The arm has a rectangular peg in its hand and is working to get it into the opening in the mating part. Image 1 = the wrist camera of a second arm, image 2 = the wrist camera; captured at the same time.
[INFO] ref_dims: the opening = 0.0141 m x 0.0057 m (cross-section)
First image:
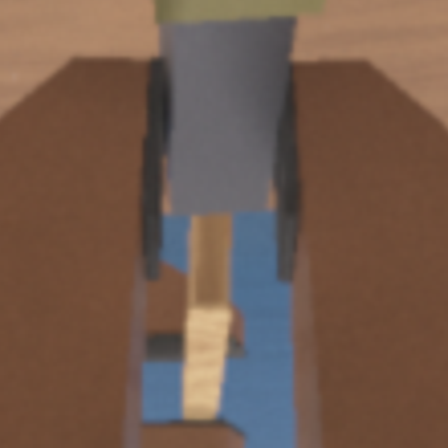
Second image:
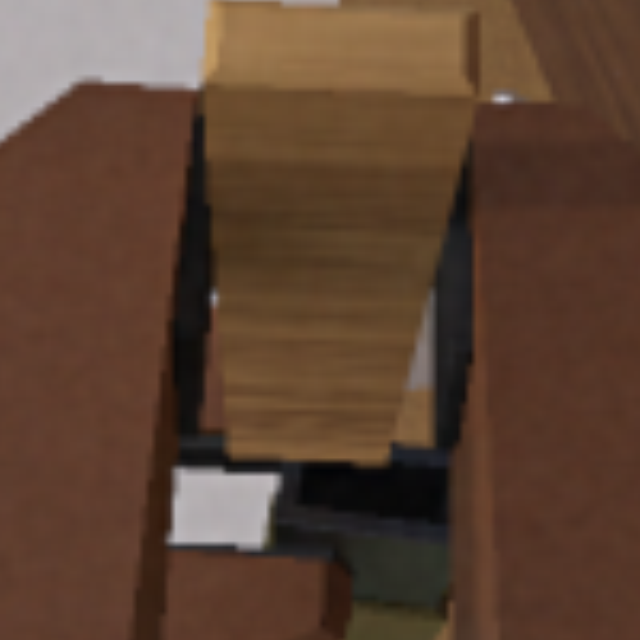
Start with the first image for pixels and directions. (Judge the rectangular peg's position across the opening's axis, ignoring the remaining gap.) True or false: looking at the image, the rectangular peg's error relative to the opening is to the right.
True

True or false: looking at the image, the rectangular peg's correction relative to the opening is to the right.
False

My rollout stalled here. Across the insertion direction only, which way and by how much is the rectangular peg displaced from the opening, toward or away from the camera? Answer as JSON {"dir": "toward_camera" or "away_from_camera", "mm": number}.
{"dir": "toward_camera", "mm": 6.5}

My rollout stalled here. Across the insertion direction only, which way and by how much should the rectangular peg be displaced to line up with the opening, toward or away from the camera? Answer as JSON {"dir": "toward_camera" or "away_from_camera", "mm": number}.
{"dir": "away_from_camera", "mm": 6.5}
